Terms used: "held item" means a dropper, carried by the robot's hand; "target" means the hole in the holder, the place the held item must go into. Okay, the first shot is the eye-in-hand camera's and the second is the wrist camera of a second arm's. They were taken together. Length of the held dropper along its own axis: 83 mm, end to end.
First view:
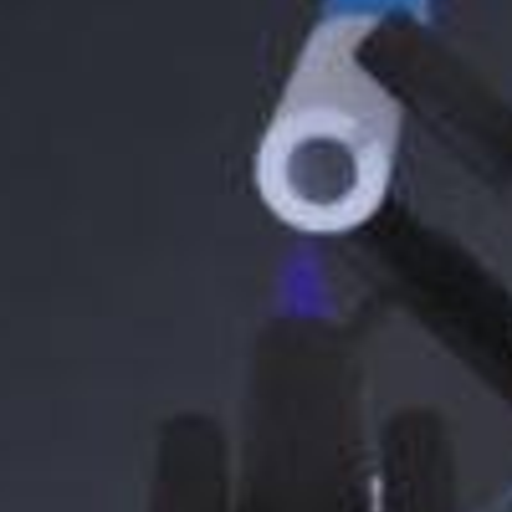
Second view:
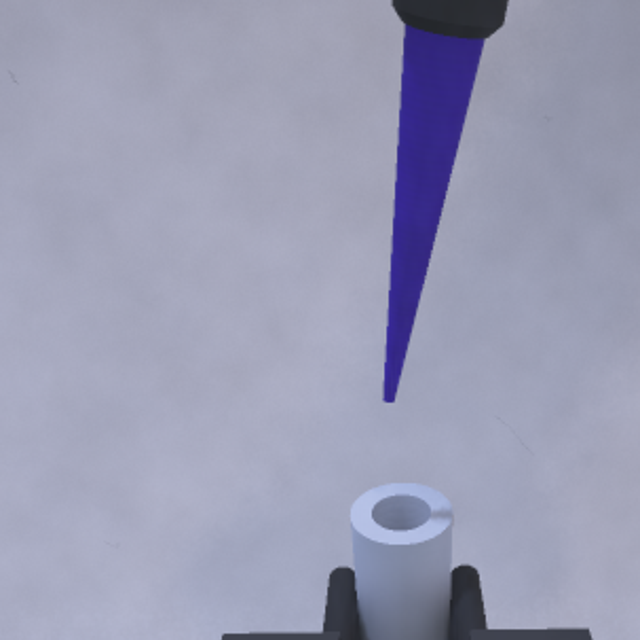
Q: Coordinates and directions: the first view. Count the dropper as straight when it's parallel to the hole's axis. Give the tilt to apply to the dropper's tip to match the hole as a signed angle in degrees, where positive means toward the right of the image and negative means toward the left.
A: +5°
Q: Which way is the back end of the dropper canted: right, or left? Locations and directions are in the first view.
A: It's canted right.
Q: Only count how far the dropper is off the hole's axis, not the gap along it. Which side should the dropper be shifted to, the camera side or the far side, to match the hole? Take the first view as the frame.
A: The camera side, 1.4 mm.
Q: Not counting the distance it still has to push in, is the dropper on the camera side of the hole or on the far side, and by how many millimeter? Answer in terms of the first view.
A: On the far side, 1.4 mm.
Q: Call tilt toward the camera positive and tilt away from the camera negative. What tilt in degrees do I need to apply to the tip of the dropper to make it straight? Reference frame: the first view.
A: +8°
